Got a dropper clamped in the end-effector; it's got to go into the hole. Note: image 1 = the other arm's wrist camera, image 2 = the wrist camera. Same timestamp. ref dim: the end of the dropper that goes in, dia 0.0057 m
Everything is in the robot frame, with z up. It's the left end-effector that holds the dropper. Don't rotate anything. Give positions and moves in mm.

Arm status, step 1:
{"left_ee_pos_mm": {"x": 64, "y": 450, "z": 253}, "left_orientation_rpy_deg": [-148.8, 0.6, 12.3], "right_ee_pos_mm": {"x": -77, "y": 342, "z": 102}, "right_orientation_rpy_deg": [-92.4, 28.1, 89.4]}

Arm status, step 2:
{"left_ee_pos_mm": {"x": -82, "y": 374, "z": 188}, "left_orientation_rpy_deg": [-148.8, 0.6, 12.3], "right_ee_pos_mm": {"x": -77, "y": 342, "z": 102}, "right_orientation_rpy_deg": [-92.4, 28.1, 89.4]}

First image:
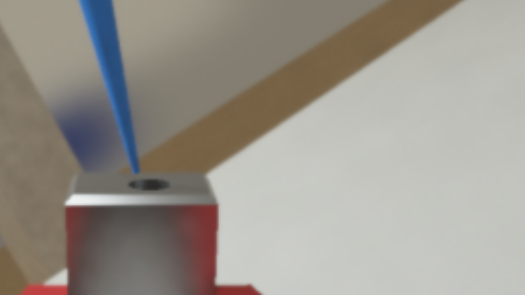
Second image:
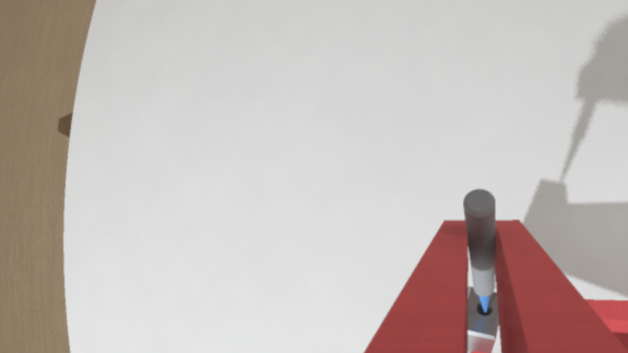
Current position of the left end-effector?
{"x": -82, "y": 374, "z": 188}

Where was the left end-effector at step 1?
{"x": 64, "y": 450, "z": 253}
